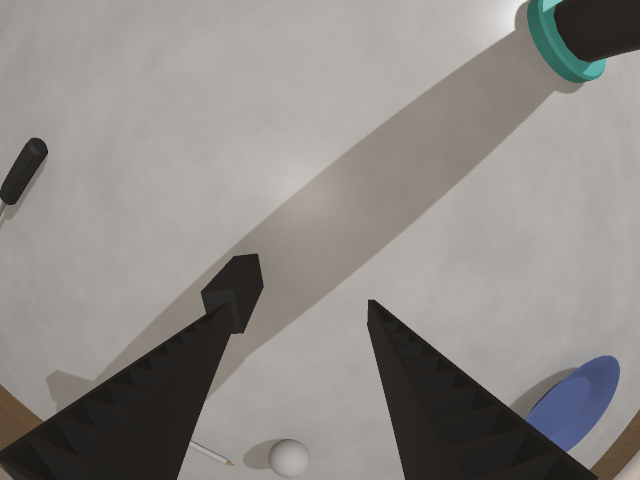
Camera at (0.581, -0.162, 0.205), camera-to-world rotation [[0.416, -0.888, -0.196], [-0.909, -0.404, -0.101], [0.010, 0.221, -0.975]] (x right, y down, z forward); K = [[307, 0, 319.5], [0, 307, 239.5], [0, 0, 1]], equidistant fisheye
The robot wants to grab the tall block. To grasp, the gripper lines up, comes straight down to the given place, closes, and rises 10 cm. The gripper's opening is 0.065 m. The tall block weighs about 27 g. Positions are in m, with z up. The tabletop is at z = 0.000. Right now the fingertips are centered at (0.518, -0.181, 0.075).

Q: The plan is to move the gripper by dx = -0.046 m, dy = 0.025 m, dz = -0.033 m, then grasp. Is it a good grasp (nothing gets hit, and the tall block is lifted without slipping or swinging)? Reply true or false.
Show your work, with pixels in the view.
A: Open fingertips: (188, 332) and (287, 335)
Their height above the table: 0.042 m
Way in: clear.
Between the pads: nothing. They close 0.008 m to the side of it.
Answer: false

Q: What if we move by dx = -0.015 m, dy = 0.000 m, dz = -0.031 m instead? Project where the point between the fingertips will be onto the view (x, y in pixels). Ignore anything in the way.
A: (291, 311)

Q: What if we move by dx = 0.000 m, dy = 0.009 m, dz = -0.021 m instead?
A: (285, 290)

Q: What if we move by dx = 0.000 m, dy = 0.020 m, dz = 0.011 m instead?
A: (255, 308)

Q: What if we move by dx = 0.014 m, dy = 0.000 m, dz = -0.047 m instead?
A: (312, 260)

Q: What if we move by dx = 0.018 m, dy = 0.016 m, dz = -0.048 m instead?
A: (290, 244)

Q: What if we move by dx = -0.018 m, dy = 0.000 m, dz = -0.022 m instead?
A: (288, 322)

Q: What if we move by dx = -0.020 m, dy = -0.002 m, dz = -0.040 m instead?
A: (293, 313)

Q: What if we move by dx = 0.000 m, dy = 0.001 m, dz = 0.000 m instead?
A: (296, 313)
